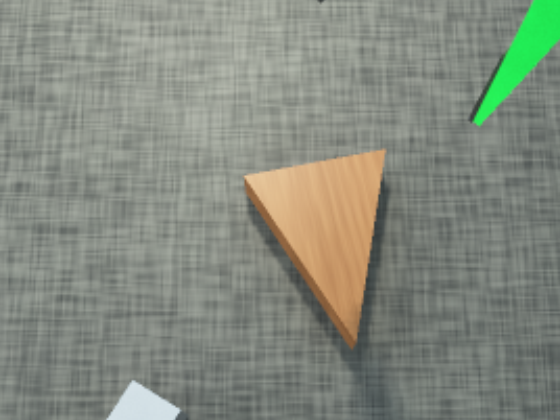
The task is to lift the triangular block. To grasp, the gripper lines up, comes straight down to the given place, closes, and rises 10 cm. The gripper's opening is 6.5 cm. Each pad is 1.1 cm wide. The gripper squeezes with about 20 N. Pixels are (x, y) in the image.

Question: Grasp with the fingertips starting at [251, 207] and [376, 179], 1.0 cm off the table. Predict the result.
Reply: A finger hits the triangular block on the way in.
